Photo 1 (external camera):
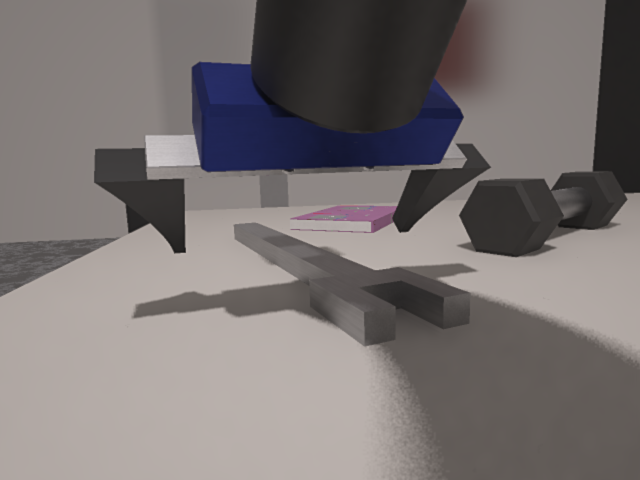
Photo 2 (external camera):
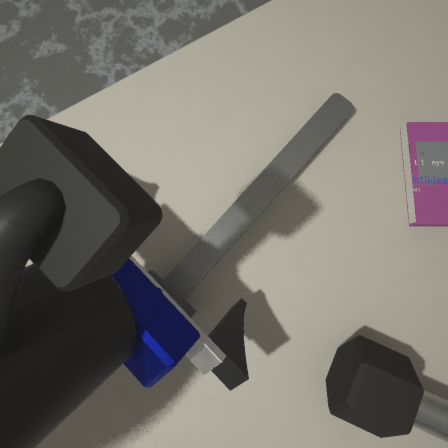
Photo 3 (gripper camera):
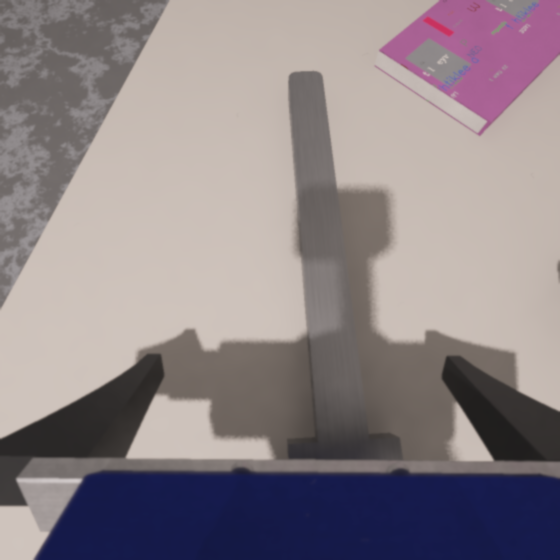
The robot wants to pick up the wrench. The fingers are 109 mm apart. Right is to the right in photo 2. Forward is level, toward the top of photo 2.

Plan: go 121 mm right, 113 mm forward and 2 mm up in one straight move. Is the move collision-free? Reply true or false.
true
